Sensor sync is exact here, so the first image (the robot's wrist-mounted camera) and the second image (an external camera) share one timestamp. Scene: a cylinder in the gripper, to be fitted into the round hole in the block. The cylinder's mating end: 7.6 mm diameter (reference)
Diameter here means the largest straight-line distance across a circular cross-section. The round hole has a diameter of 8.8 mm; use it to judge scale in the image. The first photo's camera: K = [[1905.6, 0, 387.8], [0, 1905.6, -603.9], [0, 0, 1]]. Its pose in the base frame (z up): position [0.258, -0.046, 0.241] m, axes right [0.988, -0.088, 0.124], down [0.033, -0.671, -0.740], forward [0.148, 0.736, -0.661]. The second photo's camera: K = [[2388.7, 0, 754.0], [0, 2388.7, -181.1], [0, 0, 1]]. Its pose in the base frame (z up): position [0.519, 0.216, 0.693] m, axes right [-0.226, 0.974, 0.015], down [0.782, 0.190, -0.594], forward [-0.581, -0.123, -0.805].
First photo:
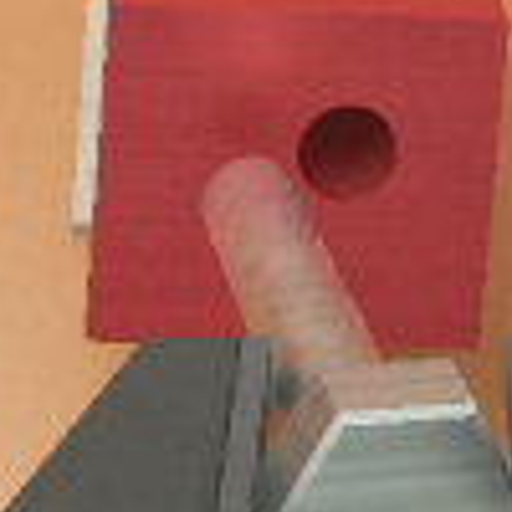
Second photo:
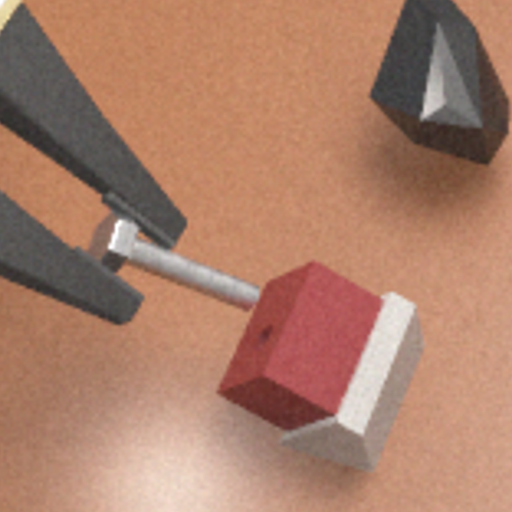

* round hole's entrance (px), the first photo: (347, 153)
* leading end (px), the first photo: (247, 202)
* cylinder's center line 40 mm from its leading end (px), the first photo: (372, 473)
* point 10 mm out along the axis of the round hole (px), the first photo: (356, 213)
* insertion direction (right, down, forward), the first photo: [-0.10, -0.10, 0.99]
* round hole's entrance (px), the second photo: (262, 338)
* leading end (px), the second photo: (252, 298)
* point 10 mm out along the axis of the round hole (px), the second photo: (232, 321)
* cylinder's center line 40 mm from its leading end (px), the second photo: (124, 247)
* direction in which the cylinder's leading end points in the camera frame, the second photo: [0.74, 0.44, 0.51]
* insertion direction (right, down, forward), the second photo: [0.77, 0.54, 0.35]
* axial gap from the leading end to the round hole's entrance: 7 mm
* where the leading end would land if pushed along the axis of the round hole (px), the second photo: (274, 310)
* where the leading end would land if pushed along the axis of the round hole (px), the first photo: (246, 158)
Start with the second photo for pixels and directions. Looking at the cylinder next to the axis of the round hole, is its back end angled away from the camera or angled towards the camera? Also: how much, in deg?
towards, 9°
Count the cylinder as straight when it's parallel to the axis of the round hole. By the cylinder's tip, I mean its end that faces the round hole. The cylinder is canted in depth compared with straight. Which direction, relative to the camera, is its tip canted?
Away from the camera
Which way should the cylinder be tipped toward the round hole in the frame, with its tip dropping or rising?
dropping
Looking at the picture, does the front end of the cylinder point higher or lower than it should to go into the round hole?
higher
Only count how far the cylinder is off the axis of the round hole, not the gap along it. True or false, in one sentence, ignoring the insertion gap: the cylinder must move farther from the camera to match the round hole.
False, it must not move farther from the camera.
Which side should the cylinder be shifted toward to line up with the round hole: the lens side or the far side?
the lens side
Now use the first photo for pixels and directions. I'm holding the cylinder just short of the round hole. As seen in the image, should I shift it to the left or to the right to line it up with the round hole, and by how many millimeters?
To the right, 9 mm
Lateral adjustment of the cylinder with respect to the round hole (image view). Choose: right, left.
Right
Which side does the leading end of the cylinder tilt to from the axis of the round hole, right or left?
left
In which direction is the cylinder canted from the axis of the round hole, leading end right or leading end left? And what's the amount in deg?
left, 10°
